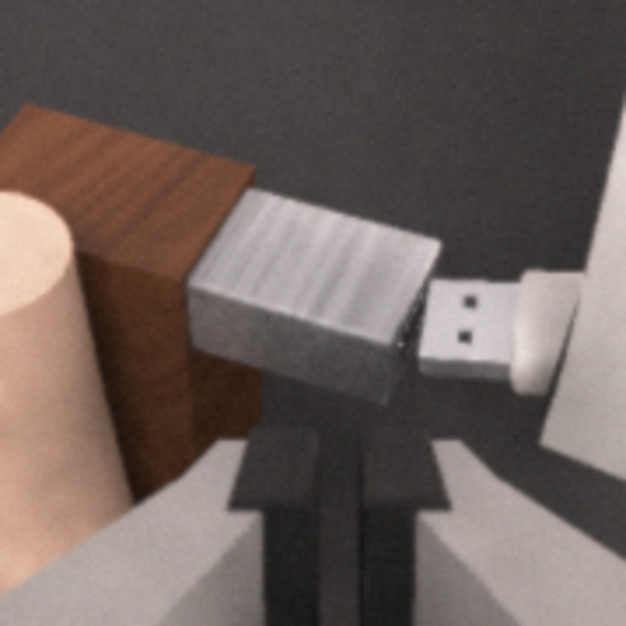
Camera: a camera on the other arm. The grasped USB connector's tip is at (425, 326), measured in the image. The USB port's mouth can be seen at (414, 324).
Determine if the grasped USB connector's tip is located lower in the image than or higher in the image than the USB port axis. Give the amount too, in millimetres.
0.1 mm higher
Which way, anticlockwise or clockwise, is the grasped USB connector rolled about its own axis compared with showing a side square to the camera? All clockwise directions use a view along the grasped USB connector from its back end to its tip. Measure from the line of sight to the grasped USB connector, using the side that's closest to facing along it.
clockwise
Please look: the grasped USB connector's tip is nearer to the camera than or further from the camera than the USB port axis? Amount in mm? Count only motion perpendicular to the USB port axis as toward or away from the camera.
Hard to tell from this view: probably between 8.0 mm nearer and 3.0 mm further. I'd look again from closer, or from another side.
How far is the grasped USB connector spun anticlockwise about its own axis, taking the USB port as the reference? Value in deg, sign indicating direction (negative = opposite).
+13
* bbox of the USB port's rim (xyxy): [397, 280, 431, 369]
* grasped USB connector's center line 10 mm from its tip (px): (502, 331)
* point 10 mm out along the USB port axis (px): (486, 345)
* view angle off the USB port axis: 79 deg
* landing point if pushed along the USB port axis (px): (410, 322)
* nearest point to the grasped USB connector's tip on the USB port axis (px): (429, 328)
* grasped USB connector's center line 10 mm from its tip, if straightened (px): (499, 348)
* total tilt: 13 deg
